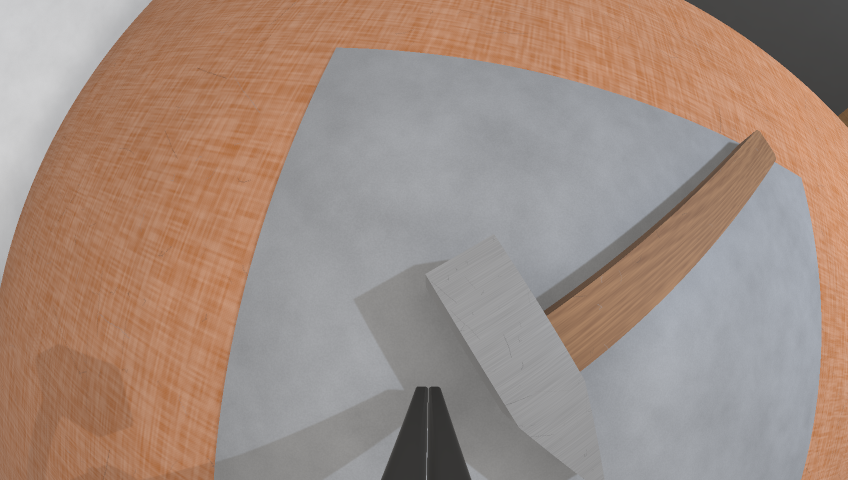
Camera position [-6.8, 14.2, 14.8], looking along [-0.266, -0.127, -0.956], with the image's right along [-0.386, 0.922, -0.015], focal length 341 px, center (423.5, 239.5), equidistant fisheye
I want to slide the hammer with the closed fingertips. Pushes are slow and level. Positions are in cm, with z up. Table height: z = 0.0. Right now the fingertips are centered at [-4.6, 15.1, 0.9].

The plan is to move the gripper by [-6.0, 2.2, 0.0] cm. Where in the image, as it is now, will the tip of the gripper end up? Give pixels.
[529, 282]

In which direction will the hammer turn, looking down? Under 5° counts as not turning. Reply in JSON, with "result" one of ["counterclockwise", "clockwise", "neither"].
{"result": "clockwise"}

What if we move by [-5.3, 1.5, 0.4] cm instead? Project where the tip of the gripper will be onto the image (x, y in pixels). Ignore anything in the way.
[512, 288]

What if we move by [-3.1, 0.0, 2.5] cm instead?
[464, 323]
